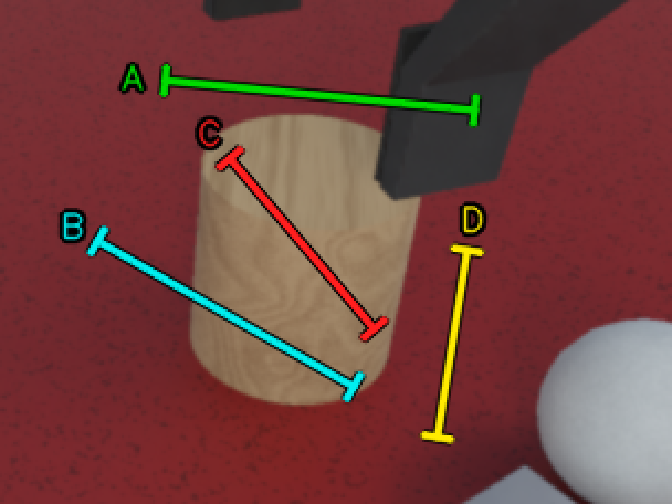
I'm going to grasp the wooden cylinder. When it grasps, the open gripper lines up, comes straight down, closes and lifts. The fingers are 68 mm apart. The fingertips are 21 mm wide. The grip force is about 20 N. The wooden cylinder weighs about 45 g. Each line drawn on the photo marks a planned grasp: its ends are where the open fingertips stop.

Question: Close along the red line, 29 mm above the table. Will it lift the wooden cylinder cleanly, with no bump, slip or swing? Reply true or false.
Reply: true
